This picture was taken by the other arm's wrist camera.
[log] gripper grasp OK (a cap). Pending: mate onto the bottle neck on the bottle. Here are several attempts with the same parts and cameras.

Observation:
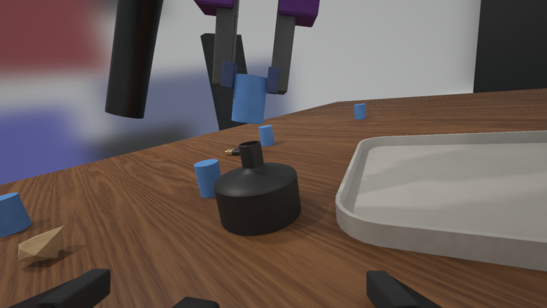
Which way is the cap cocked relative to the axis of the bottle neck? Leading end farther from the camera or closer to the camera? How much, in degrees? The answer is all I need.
2.4° closer

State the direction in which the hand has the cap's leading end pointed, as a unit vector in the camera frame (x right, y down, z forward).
[-0.11, 0.97, 0.20]

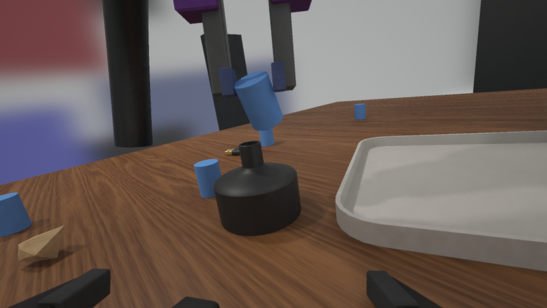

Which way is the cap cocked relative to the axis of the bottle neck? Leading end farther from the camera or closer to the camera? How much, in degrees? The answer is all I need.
20.1° farther

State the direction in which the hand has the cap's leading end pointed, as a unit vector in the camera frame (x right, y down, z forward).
[0.33, 0.75, 0.58]

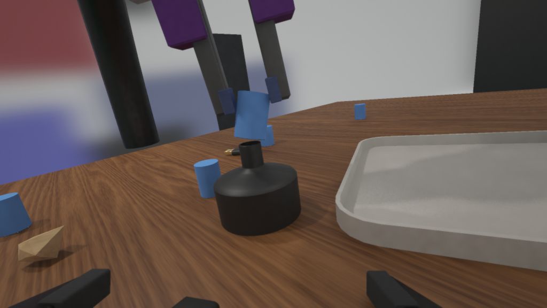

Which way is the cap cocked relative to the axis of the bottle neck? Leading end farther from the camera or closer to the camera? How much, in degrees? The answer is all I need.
6.0° closer

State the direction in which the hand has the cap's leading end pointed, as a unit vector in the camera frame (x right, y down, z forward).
[-0.11, 0.98, 0.14]

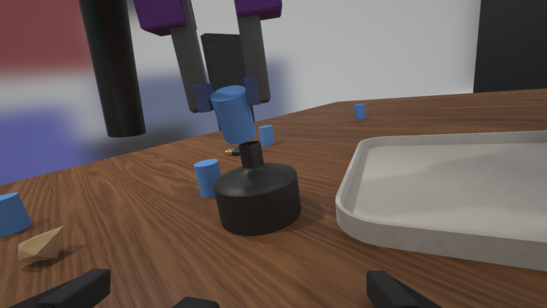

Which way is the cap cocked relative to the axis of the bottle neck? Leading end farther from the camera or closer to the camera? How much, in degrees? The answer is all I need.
21.4° farther

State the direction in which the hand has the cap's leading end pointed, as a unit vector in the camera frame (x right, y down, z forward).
[0.16, 0.78, 0.61]

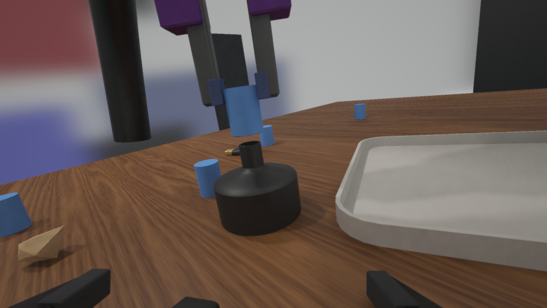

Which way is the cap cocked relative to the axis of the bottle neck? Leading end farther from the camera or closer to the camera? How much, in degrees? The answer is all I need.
0.0°

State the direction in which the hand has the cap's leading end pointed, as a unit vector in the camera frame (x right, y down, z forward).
[0.14, 0.95, 0.27]

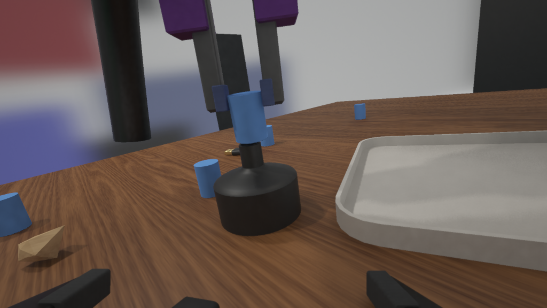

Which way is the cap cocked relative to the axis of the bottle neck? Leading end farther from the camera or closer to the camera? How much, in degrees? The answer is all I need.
4.8° farther

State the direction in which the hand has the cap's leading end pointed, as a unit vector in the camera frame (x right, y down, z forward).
[0.14, 0.93, 0.35]

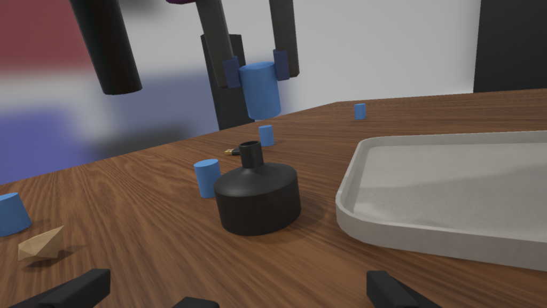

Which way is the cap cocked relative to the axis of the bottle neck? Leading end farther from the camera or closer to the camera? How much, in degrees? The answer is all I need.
15.0° farther

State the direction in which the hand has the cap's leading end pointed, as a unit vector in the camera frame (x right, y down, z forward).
[0.15, 0.85, 0.51]
